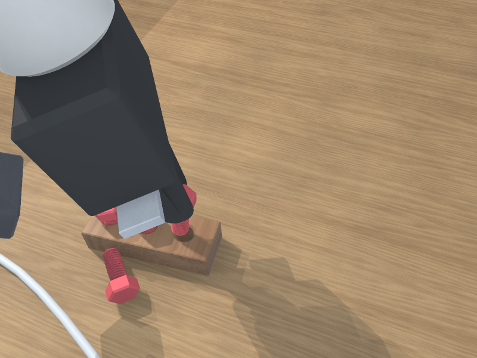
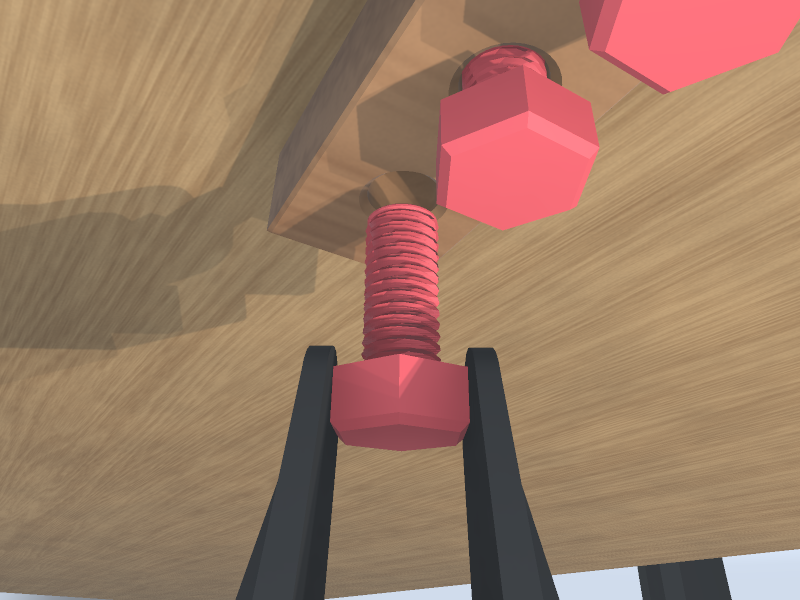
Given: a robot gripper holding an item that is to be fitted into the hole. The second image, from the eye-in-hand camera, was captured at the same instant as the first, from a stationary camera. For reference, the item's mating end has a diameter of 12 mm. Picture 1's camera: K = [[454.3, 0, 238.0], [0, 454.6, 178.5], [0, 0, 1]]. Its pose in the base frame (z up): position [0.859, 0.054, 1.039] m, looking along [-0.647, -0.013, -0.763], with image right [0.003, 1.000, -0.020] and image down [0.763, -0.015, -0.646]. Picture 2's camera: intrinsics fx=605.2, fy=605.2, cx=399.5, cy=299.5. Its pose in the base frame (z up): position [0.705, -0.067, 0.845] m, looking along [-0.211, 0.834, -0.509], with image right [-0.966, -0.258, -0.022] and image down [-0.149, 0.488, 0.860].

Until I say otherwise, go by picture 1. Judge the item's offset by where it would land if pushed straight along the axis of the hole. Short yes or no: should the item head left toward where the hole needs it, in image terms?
No

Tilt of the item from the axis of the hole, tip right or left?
Left

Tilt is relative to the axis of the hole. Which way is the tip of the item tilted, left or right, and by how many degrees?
Left, 6.4 degrees

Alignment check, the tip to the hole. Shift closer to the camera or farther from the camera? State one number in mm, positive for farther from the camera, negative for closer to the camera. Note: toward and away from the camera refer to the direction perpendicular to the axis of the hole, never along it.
0
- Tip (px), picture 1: (180, 228)
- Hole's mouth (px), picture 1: (184, 233)
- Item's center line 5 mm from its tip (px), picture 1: (180, 224)
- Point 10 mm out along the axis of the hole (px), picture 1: (182, 224)
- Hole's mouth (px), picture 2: (403, 202)
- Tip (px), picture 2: (402, 221)
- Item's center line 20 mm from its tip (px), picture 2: (401, 335)
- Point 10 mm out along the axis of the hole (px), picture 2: (402, 249)
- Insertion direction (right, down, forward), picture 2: [0.02, -0.86, 0.51]
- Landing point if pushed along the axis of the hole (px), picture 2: (402, 192)
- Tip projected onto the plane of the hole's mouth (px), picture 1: (181, 234)
